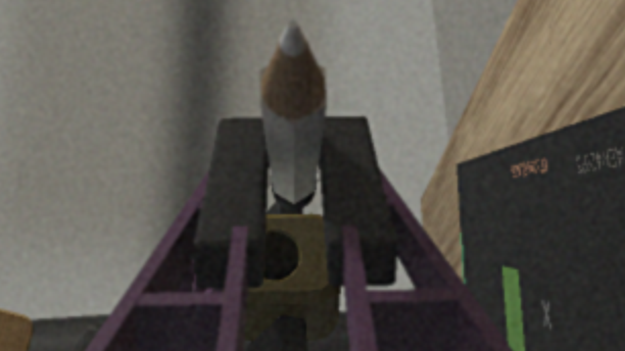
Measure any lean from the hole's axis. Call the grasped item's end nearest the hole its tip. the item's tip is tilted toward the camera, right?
no

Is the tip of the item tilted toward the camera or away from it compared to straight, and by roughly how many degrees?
Away from the camera, 20°

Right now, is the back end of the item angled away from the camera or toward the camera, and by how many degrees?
Toward the camera, 20 degrees

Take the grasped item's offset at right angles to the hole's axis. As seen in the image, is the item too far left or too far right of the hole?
Too far right

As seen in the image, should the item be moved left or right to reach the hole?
Left

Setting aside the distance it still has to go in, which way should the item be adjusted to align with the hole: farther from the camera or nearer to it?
Nearer

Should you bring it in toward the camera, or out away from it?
In toward the camera
